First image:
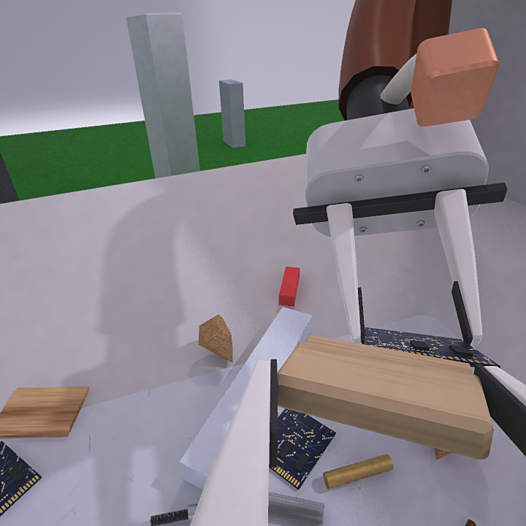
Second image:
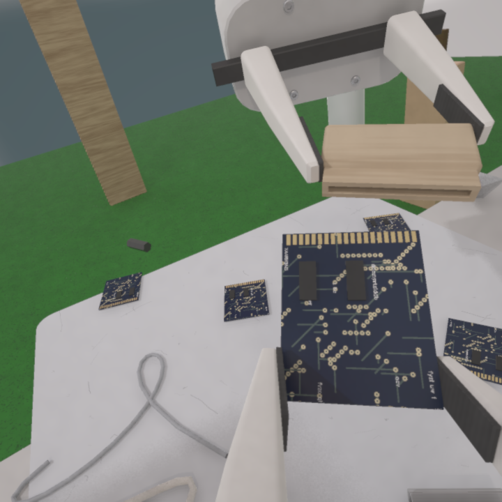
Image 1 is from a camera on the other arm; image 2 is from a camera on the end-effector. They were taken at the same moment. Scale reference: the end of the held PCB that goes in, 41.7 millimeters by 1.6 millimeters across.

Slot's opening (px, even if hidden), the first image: (382,358)
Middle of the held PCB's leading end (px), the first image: (429,358)
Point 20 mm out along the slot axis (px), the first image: (388,332)
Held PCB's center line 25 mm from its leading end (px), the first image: (418,344)
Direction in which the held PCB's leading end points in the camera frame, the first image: [-0.26, -0.03, -0.96]
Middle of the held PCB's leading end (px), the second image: (348,232)
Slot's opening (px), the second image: (396,191)
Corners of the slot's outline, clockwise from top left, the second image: (328,186), (472,190), (469,197), (328,192)
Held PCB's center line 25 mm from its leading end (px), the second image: (352,311)
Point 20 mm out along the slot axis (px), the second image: (398,240)
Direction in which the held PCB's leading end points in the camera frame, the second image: [0.05, -0.93, 0.36]
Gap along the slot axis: 15 mm
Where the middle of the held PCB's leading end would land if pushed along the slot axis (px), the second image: (350,199)
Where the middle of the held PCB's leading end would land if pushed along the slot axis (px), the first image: (430,380)
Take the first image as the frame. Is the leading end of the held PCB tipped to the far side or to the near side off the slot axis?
Near side
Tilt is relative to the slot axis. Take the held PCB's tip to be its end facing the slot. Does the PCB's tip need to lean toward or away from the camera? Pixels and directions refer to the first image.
It needs to lean away from the camera.
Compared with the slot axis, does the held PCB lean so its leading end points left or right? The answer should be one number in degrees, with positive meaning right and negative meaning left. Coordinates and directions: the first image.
7
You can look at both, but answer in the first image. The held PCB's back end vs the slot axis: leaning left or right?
Left
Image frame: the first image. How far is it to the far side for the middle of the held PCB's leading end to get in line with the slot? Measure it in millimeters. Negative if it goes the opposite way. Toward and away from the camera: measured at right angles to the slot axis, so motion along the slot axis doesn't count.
-5
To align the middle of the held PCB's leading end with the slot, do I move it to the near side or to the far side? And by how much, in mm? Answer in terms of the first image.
5 mm to the near side
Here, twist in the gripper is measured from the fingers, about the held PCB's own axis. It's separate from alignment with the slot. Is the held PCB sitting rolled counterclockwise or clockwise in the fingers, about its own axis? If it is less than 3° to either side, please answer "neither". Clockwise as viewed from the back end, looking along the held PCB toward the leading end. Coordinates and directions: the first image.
Counterclockwise
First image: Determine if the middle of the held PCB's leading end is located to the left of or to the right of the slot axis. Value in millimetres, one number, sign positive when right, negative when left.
14
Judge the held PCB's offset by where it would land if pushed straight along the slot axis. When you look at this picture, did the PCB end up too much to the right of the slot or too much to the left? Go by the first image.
right
